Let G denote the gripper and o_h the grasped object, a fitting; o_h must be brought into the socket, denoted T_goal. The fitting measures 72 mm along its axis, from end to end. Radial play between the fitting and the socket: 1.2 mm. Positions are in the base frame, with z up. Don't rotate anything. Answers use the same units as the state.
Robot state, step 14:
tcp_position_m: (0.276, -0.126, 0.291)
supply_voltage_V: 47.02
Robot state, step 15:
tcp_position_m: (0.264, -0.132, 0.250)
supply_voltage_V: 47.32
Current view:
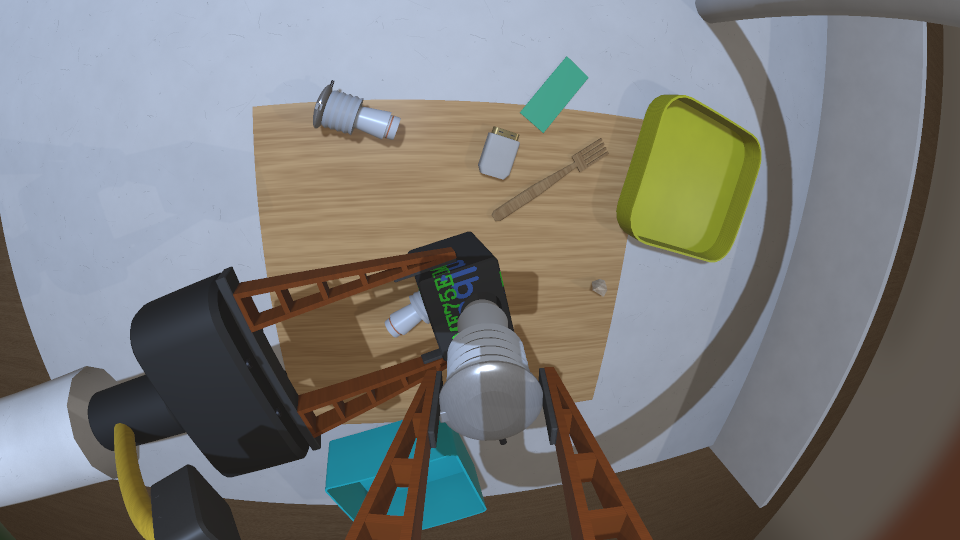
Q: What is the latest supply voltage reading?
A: 47.32 V
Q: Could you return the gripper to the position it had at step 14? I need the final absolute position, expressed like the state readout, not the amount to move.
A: (0.276, -0.126, 0.291)
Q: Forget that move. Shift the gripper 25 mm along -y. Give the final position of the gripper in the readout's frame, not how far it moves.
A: (0.264, -0.157, 0.250)
